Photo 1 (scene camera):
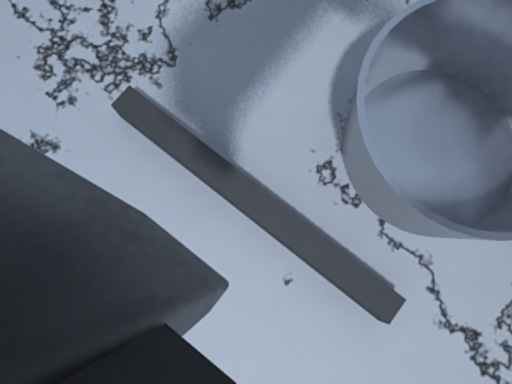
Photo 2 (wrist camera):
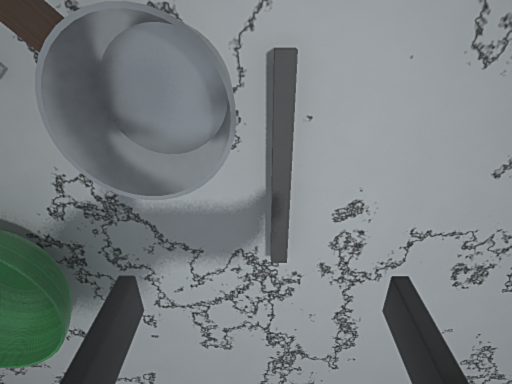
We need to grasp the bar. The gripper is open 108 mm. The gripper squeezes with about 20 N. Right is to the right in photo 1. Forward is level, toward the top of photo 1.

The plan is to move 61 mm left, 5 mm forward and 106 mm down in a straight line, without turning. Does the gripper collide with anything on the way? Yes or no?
No
